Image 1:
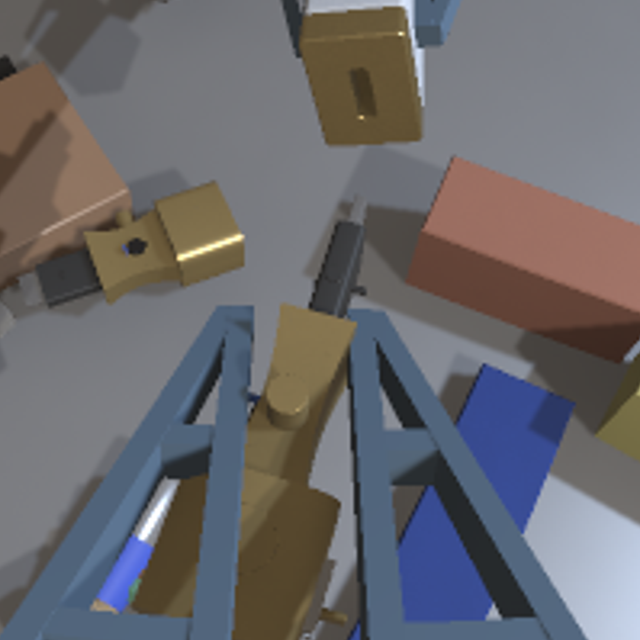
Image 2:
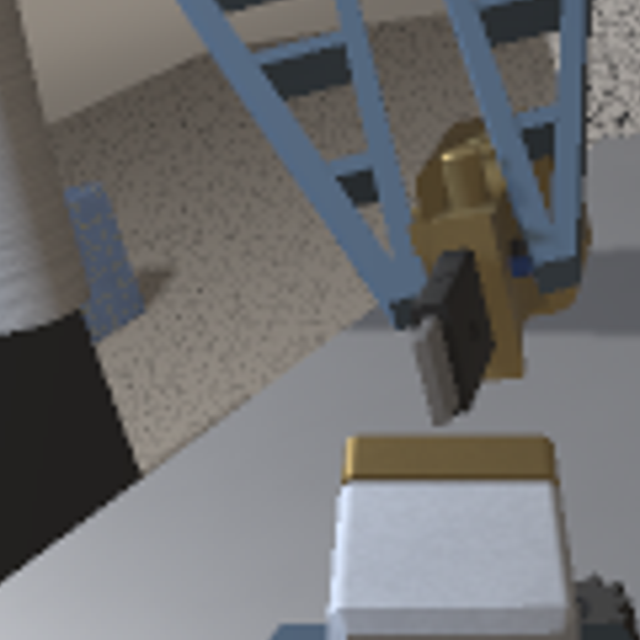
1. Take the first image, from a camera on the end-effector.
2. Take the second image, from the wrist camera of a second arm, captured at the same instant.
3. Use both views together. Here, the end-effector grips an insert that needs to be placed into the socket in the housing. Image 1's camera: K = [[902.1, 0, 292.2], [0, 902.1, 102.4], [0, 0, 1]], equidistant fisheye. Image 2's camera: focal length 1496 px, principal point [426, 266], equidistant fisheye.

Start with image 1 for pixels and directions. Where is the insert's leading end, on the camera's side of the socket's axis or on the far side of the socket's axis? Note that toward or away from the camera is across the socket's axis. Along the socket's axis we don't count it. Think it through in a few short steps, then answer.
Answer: Image 1: leading end at [359, 214], socket at [363, 94]
Image 2: leading end at [430, 383], socket at [448, 562]
Let g be the gap along the axis, d the offset away from image 1's camera, and s the offset to the right in image 1
s ≈ 0.8 mm
In image 1 it looks 16.8 mm out along the axis: 0.71 g + 0.71 d = 16.8
In image 2 it looks 17.8 mm out along the axis: 0.56 g - 0.81 d - 0.15 s = 17.8
Solving: g = 27.1 mm, d = -3.4 mm
Final answer: camera's side
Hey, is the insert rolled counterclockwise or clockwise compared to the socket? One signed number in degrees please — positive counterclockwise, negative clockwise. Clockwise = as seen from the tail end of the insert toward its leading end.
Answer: -14
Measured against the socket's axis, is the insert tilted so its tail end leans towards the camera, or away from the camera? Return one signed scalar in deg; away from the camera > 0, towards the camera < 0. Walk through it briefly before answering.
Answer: If it were straight, the insert would be seen about 53° from end-on
It's seen about 57° from end-on
Its tail end leans 57 - 53 = 4° away from the camera, so its leading end points towards the camera
Final answer: +4
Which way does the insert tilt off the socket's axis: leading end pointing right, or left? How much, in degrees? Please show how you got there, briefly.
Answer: Leading end at [359, 214]
50 mm back along its center line: [245, 555]
If it were straight, that would be at [327, 565]
The difference has a component of 83.3 px left
At about 8.85 px/mm, that's 83.3 / 8.85 = 9.4 mm
Its tail end leans asin(9.4 / 50) = 11° that way, so its leading end points right
Final answer: 11° right
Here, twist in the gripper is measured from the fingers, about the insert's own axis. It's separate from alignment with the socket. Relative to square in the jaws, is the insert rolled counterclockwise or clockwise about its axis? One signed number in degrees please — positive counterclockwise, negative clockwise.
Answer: +1
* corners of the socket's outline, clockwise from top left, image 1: [348, 70], [367, 68], [377, 117], [359, 119]
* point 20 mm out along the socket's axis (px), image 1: [355, 189]
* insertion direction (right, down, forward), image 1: [0.11, -0.71, 0.69]
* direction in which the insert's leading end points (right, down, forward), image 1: [0.29, -0.73, 0.62]
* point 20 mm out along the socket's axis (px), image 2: [445, 445]
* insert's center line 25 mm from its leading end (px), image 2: [472, 290]
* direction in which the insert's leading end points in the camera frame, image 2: [-0.20, 0.36, -0.91]
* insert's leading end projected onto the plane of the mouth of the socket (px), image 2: [430, 532]
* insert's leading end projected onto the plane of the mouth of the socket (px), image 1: [369, 80]
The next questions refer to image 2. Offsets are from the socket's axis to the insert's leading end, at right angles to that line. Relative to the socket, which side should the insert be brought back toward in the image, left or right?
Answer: Right
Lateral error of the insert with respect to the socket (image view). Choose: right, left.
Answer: Left
